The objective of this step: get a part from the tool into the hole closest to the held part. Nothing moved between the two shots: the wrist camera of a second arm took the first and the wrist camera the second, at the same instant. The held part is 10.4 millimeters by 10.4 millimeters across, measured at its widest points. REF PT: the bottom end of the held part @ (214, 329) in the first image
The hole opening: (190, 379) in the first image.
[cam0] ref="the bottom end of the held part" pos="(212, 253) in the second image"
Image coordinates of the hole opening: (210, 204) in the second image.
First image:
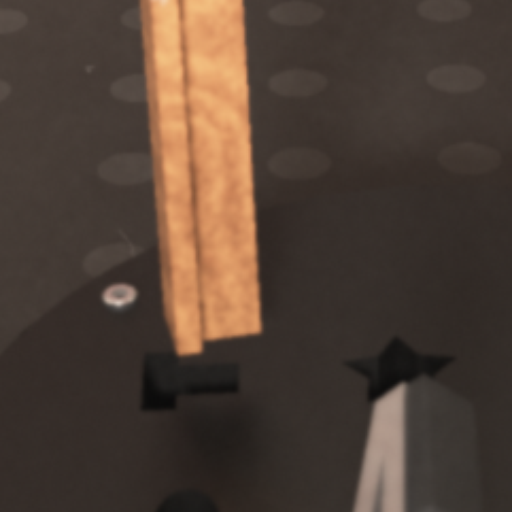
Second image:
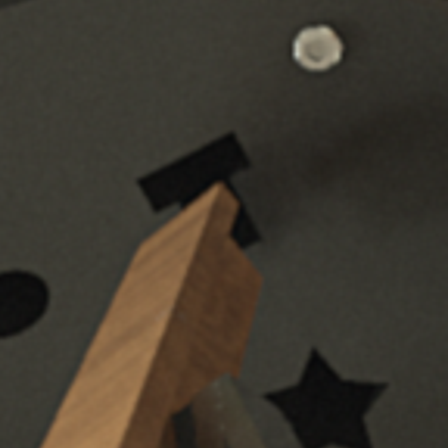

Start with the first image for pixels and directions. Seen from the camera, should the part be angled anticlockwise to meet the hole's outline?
No
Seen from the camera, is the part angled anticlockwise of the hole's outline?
Yes
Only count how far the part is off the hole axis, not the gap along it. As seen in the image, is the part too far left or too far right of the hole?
Too far right
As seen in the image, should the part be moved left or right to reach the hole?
Left
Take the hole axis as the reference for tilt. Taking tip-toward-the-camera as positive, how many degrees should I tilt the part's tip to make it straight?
-7.7 degrees
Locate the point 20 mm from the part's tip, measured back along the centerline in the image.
(204, 176)
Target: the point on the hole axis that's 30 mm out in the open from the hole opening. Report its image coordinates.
(174, 168)
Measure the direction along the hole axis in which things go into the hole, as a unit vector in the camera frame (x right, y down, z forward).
[0.02, 0.83, 0.56]
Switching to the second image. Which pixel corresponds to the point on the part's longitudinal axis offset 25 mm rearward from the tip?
(187, 325)
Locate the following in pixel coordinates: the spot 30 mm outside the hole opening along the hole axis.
(142, 303)
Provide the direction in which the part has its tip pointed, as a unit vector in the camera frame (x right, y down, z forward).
[0.26, -0.36, 0.90]
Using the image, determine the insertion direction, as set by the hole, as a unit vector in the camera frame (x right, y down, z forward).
[0.36, -0.42, 0.83]
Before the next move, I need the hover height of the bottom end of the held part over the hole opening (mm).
7.3
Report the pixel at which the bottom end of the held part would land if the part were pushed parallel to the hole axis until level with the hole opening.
(226, 230)
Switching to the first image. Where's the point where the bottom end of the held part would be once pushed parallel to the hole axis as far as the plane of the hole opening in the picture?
(217, 377)
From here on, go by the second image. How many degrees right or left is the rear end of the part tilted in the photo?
6.2° right.
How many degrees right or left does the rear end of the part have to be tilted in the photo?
6.2° left.
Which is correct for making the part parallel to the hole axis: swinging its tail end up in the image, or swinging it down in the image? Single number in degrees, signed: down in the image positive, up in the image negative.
4.5
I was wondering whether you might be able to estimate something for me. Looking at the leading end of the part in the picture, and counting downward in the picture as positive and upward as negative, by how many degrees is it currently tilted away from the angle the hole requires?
+4.5°
